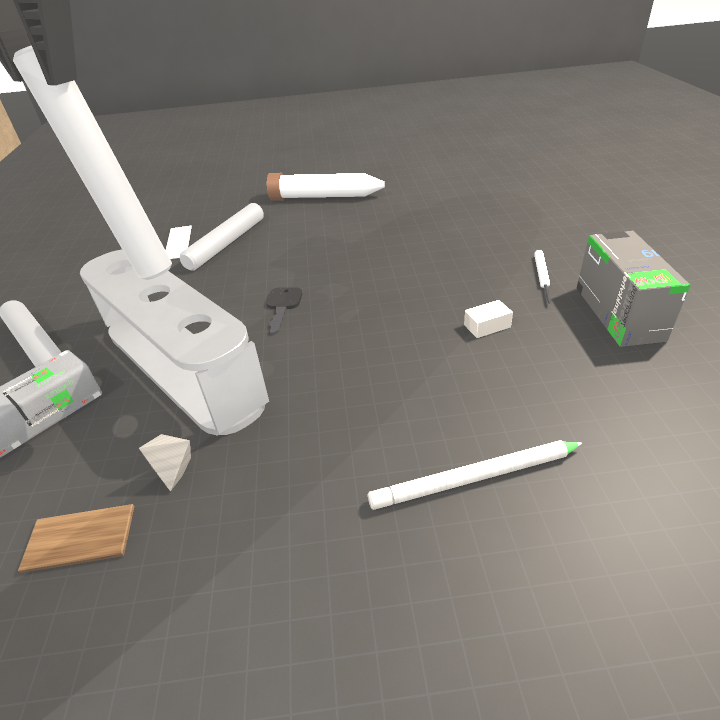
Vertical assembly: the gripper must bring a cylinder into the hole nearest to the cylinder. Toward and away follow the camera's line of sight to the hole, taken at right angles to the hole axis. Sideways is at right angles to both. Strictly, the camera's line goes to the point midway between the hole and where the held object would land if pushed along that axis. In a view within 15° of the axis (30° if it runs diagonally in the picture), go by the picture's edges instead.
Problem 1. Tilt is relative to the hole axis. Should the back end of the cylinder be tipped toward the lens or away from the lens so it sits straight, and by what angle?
Toward the lens, 14°

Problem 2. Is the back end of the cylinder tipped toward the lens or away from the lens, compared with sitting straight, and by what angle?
Away from the lens, 14°

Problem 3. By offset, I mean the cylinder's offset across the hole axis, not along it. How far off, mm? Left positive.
9 mm

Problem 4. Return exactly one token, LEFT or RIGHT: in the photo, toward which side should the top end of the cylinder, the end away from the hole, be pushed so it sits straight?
RIGHT

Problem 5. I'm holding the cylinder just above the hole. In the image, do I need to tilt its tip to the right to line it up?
No
